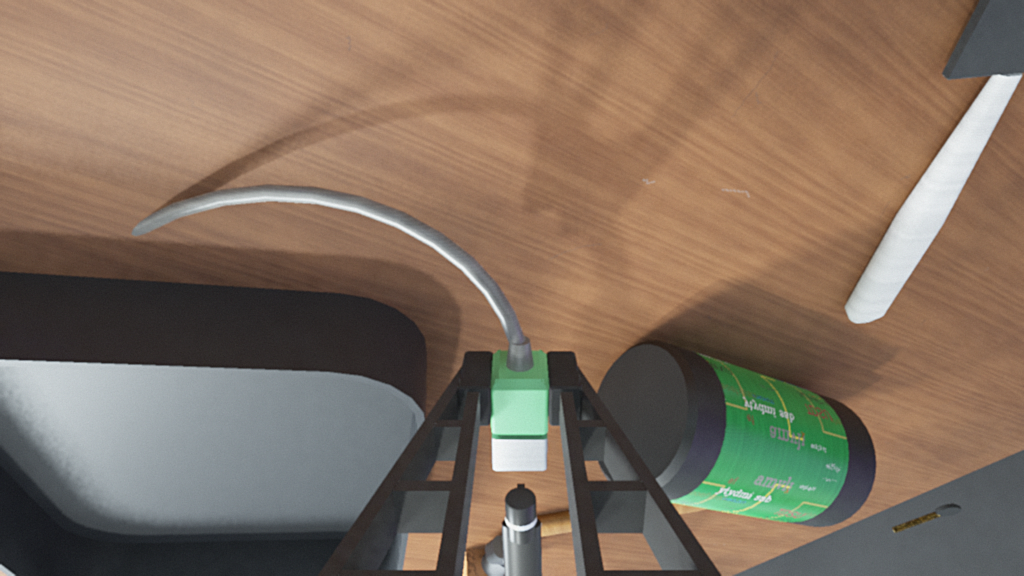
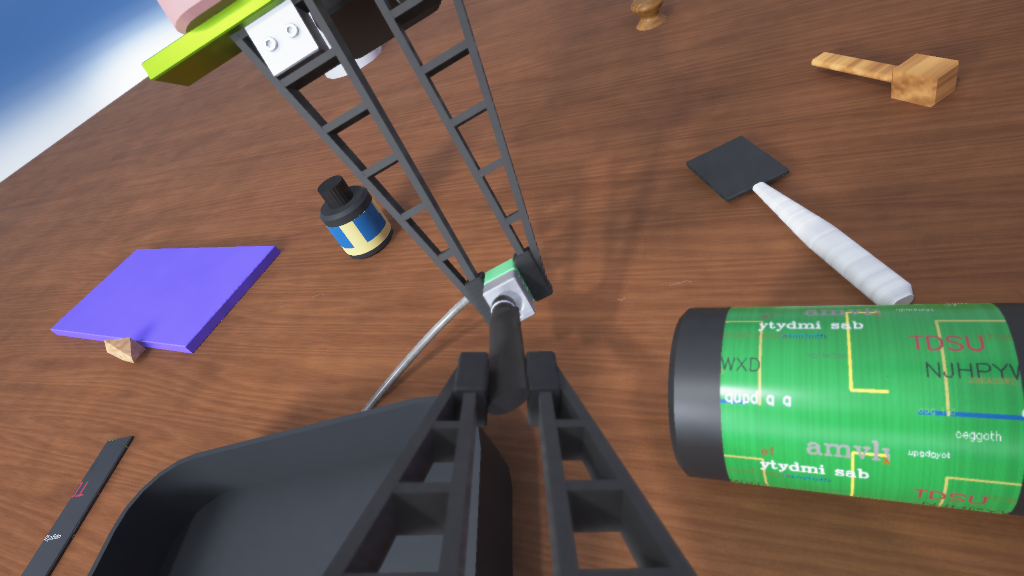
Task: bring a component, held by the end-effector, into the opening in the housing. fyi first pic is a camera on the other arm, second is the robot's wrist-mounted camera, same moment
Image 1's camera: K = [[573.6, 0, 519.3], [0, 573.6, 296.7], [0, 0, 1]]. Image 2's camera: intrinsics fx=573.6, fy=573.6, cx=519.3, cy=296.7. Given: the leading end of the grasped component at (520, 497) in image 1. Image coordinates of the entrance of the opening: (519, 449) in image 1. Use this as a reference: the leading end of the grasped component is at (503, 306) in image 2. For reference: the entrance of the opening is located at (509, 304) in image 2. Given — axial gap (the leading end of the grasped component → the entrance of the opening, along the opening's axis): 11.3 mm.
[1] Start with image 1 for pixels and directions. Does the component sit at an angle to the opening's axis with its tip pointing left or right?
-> Left
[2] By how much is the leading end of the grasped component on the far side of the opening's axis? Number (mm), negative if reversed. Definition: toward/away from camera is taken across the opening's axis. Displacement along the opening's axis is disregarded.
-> -4
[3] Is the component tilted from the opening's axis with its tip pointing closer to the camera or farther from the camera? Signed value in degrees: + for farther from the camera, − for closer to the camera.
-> +1
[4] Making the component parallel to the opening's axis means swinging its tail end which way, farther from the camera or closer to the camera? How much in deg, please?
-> 1 degree farther
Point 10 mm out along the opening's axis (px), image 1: (519, 481)
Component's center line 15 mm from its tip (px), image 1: (522, 542)
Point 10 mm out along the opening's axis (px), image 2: (509, 316)
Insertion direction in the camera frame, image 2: [-0.03, -0.35, 0.94]
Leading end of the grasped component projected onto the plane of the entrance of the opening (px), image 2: (503, 293)
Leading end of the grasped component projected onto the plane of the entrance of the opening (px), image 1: (520, 461)
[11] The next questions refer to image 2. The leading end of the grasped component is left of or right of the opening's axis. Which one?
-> Left
